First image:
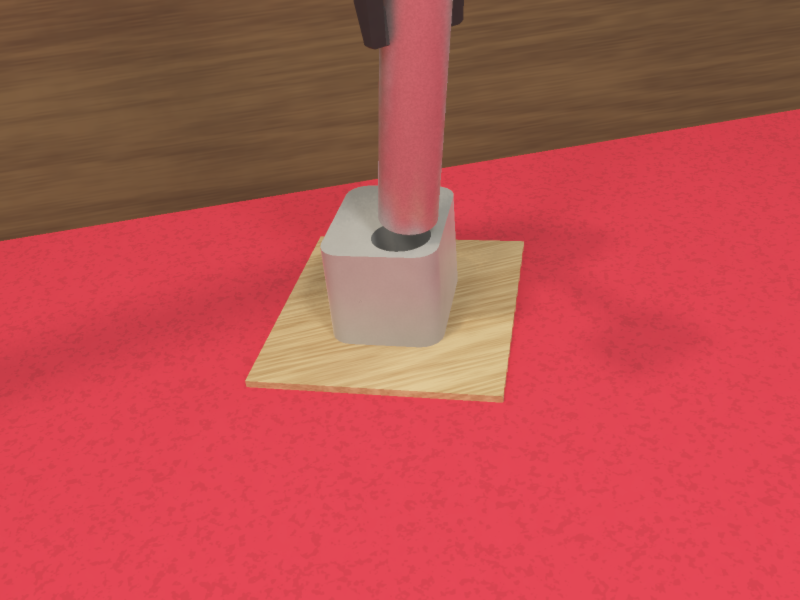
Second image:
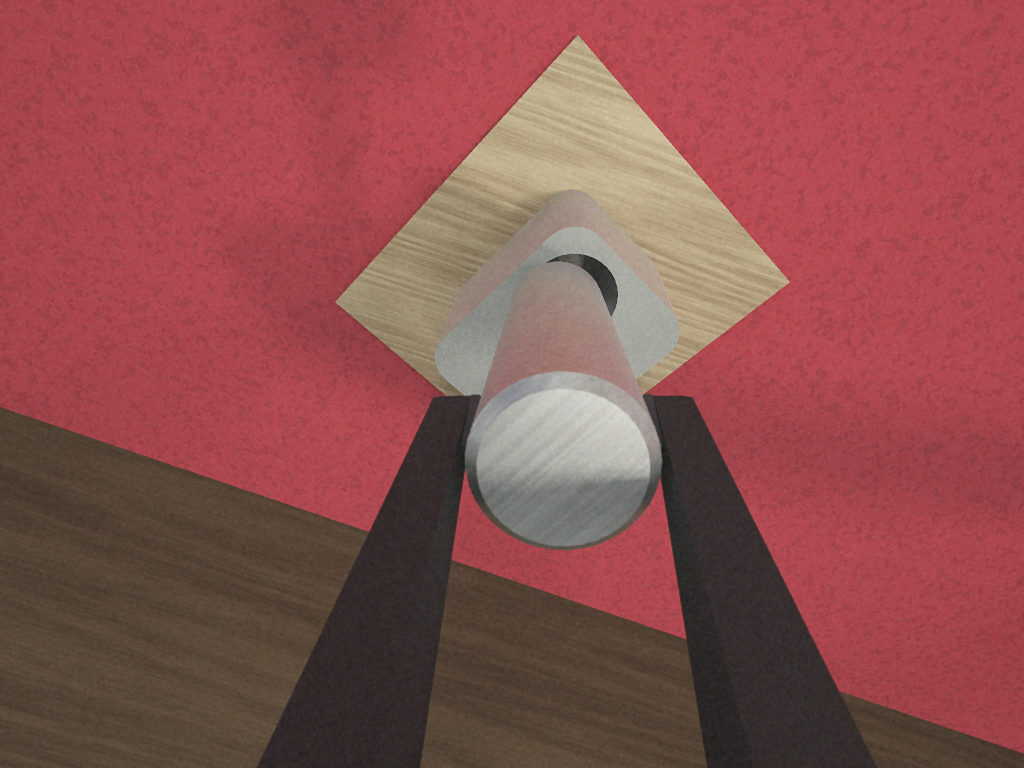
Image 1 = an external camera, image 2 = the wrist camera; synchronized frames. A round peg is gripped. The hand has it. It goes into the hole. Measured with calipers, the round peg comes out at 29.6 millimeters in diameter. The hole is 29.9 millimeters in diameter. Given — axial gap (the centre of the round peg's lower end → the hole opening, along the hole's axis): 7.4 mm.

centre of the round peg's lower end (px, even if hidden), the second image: [557, 306]
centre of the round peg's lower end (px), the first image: [407, 219]
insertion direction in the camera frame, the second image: [0.06, -0.49, 0.87]
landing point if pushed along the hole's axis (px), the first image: [409, 232]

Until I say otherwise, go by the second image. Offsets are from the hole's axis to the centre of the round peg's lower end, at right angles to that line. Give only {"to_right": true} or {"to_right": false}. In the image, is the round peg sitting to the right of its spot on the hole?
{"to_right": false}

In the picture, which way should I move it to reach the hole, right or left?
right
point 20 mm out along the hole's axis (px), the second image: [574, 320]
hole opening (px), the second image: [573, 296]

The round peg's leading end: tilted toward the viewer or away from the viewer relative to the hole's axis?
away

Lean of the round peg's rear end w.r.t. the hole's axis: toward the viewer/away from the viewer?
toward
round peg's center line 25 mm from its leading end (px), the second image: [557, 323]
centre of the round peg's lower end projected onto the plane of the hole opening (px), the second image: [557, 298]

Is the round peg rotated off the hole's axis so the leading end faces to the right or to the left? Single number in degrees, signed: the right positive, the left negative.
-1

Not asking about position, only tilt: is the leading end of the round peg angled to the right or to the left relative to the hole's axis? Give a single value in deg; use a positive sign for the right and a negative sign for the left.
-1
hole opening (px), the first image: [400, 236]

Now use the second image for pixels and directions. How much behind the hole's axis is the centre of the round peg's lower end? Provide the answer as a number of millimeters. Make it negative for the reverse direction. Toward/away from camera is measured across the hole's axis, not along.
0.2
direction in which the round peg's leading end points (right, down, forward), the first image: [-0.02, 0.73, 0.68]
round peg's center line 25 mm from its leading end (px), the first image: [409, 176]
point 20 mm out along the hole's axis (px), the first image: [397, 200]

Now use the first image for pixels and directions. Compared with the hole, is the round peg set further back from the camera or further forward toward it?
Further back

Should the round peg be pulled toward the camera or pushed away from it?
pulled

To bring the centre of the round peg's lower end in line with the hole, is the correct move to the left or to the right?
left

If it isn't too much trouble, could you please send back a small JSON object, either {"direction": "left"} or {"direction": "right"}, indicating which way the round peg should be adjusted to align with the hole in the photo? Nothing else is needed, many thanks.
{"direction": "left"}
